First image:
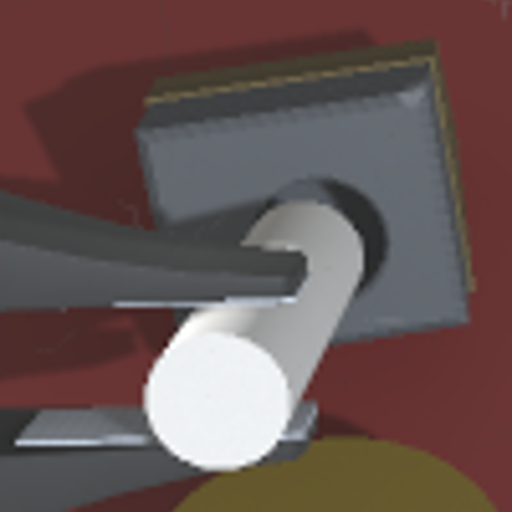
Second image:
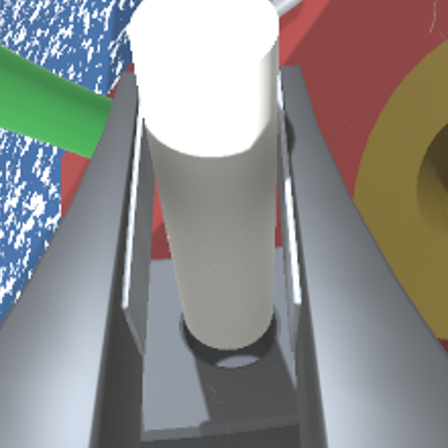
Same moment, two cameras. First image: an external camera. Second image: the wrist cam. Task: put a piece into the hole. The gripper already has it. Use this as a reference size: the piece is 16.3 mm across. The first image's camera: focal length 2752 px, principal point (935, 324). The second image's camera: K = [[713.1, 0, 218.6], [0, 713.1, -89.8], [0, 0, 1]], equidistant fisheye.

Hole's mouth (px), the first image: (320, 243)
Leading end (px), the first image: (304, 257)
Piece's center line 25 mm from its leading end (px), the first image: (278, 301)
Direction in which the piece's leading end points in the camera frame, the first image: [-0.08, -0.25, 0.96]
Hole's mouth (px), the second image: (230, 325)
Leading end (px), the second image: (228, 310)
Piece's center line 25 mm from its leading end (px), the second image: (222, 245)
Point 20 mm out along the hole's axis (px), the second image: (231, 274)
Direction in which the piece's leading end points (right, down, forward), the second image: [0.05, 0.83, 0.55]
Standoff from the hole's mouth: 9.3 mm
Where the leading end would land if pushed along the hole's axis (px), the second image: (228, 332)
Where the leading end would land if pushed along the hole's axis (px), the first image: (309, 240)
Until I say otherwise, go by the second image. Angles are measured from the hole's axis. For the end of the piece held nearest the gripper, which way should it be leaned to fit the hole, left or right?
right
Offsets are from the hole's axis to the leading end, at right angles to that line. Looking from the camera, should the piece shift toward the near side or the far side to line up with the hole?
Far side
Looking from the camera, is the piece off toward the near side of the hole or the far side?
Near side
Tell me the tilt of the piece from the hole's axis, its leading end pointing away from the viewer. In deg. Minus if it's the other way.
4
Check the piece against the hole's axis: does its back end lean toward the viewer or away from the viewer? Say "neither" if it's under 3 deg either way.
Toward
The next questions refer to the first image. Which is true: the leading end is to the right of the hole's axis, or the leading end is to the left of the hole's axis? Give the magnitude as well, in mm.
1.6 mm left
